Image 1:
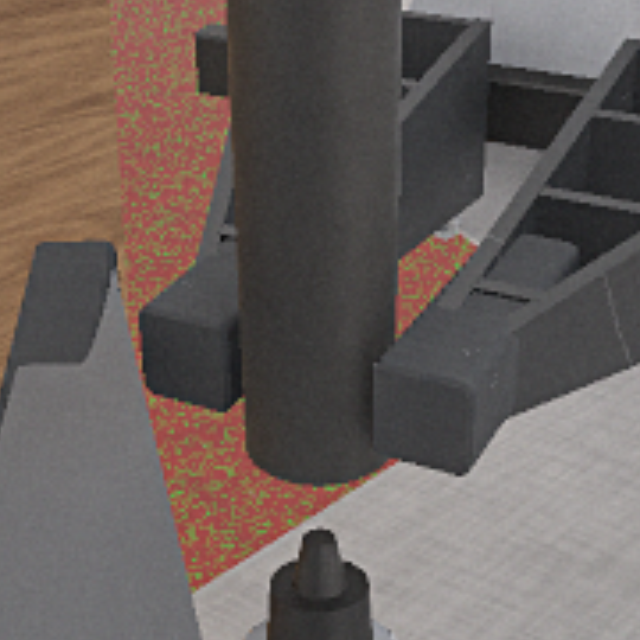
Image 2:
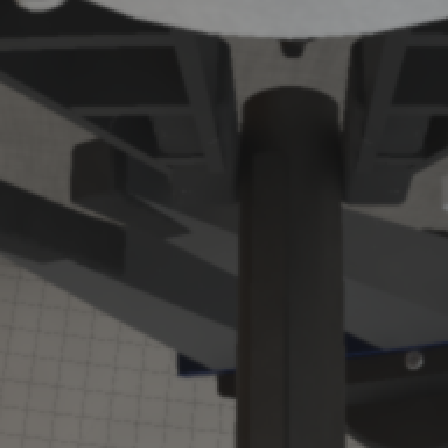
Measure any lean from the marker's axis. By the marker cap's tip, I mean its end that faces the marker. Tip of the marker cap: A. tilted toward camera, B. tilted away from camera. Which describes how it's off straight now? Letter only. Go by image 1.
B
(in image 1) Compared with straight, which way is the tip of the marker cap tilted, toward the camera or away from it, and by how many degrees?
Away from the camera, 6°
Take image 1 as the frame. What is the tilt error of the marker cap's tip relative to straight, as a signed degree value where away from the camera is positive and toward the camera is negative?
+6°
